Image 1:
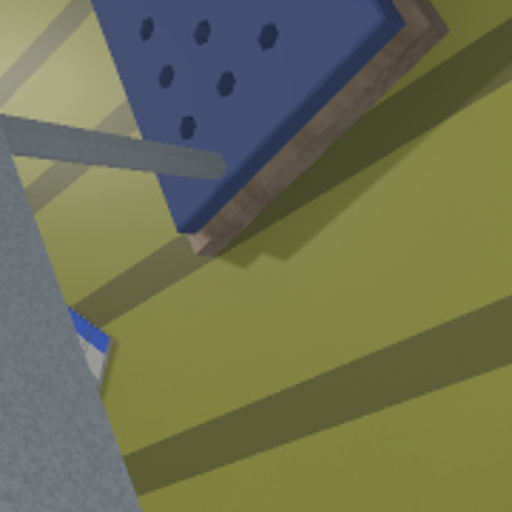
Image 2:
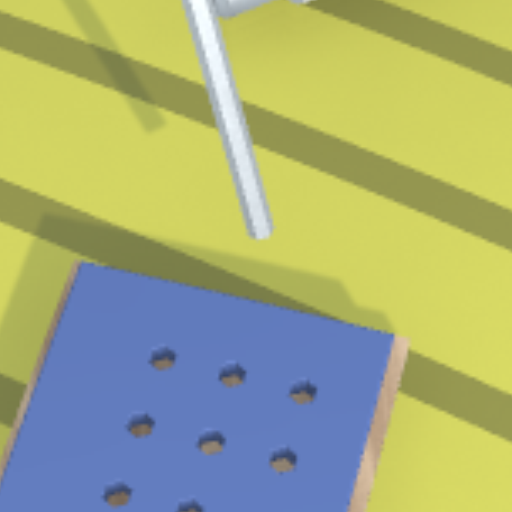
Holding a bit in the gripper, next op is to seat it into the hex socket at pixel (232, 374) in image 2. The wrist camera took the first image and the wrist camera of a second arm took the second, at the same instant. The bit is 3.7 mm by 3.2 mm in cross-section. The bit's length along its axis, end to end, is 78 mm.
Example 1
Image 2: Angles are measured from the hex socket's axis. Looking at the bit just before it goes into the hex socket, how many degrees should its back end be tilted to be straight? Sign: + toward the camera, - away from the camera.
+23°
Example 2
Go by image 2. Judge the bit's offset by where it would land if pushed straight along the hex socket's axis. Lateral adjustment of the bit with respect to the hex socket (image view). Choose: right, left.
Left
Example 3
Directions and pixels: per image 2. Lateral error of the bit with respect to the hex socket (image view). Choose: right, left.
Right
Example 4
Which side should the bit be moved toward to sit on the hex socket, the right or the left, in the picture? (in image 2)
left
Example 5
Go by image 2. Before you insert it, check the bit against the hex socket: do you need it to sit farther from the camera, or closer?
Closer
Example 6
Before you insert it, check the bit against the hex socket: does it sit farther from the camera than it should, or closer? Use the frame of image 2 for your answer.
Farther
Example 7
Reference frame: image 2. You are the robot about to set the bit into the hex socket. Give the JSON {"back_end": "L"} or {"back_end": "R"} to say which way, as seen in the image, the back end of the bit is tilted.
{"back_end": "L"}
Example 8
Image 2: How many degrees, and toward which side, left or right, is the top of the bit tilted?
13 degrees, left
